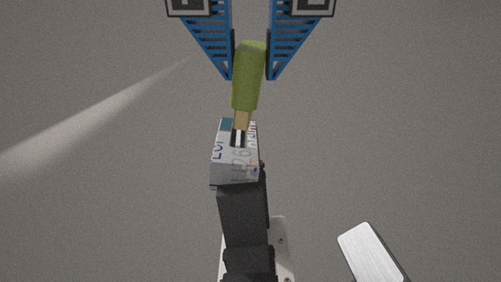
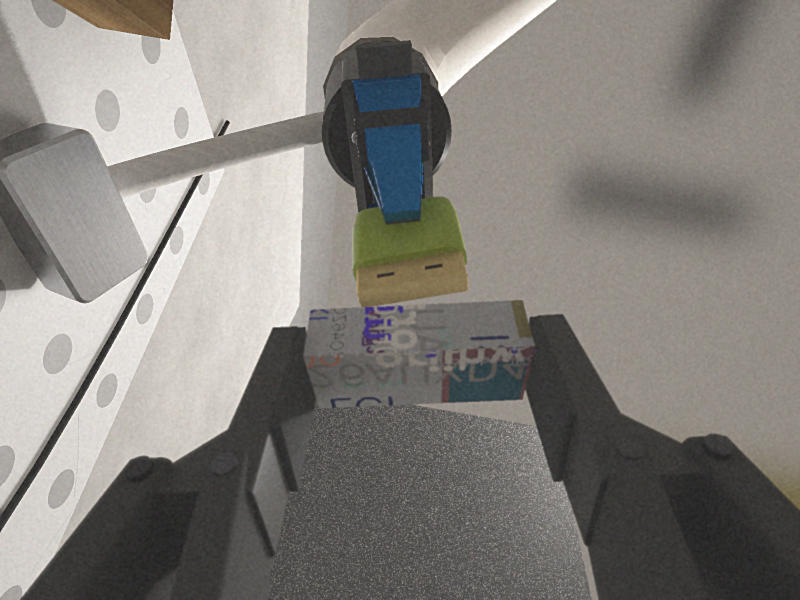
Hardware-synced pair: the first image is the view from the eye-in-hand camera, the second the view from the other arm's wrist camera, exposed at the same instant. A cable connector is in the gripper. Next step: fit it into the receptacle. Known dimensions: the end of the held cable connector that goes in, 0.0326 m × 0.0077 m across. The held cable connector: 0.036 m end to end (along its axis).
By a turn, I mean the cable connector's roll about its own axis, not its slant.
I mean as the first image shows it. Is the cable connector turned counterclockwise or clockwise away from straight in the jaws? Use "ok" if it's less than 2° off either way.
clockwise
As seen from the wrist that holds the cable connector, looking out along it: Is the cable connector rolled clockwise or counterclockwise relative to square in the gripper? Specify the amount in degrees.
6° clockwise
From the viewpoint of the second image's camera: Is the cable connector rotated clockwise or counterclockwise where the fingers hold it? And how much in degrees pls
6° counterclockwise
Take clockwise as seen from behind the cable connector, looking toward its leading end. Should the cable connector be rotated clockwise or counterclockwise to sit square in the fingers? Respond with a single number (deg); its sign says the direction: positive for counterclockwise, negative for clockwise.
6
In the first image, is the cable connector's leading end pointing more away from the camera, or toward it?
away
